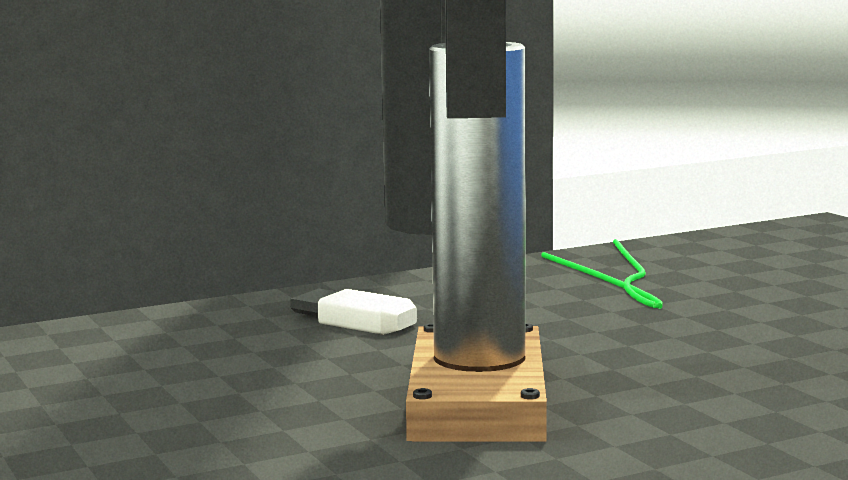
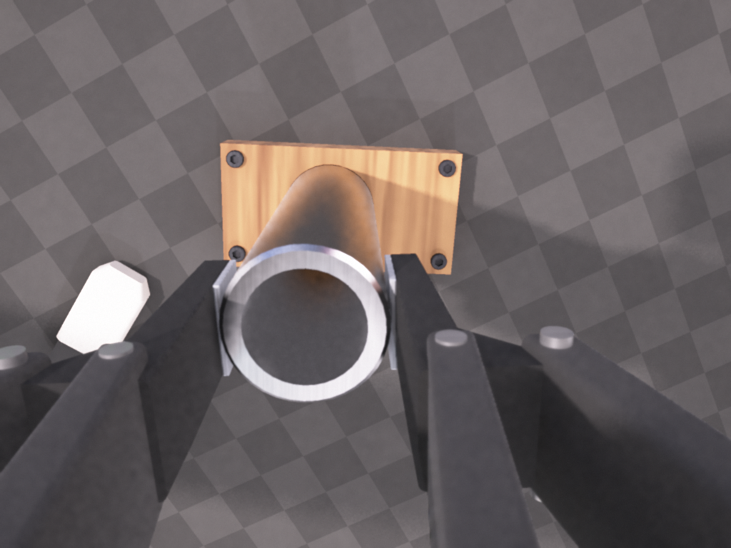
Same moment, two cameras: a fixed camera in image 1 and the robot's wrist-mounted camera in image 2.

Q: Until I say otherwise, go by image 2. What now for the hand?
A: It's lined up and straight, so push it straight in.
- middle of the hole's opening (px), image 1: (479, 357)
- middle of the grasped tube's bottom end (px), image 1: (479, 352)
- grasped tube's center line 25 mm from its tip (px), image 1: (479, 288)
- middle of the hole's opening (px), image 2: (329, 209)
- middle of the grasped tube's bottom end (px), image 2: (329, 209)
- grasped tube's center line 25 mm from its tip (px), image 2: (326, 224)
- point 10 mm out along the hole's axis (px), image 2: (328, 214)
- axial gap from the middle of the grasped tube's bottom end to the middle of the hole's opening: 2 mm
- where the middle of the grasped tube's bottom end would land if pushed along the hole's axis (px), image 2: (329, 208)
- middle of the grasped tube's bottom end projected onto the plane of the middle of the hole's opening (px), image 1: (479, 357)
